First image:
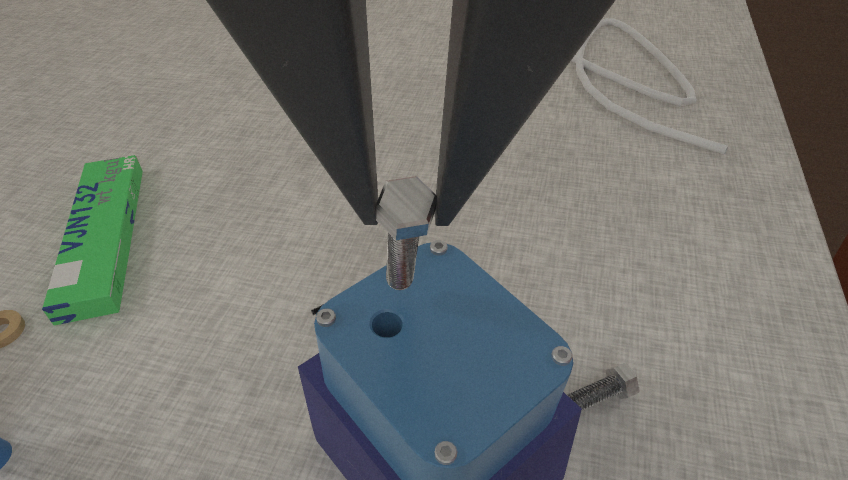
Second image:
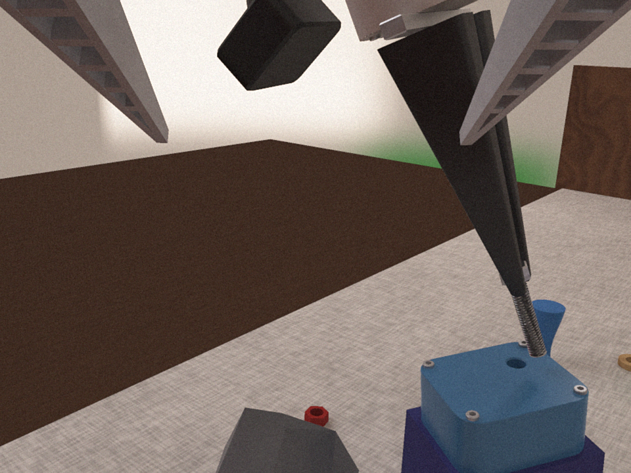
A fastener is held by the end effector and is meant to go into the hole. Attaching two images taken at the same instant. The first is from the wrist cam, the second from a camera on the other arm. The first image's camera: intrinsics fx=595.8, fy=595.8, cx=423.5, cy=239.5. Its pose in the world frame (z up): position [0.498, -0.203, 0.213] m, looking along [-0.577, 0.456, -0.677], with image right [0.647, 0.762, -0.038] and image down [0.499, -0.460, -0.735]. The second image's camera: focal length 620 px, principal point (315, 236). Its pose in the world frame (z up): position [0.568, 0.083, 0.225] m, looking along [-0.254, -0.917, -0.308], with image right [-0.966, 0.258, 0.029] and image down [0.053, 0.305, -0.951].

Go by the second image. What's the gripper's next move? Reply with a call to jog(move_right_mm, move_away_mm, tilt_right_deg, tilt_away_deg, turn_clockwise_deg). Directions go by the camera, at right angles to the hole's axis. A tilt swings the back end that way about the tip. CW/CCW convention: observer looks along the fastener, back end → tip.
jog(-9.4, 4.4, 17, 1, 0)
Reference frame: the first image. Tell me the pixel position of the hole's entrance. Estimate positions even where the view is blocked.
(387, 323)
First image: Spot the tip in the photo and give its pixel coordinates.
(399, 278)
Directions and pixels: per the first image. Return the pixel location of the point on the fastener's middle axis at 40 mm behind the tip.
(406, 210)
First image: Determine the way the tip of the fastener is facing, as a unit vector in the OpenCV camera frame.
[-0.07, 0.44, 0.89]
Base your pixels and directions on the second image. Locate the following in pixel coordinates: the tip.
(538, 353)
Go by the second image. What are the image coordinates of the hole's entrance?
(516, 362)
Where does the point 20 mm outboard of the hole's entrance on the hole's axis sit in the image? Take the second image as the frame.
(517, 325)
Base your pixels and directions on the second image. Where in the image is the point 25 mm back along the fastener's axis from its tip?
(523, 305)
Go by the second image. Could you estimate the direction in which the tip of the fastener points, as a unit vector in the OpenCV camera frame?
[0.34, 0.91, 0.24]
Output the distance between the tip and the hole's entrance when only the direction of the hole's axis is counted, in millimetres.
8.6 mm
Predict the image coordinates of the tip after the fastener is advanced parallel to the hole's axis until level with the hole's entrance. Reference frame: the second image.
(537, 369)
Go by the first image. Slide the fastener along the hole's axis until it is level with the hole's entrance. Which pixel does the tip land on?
(399, 296)
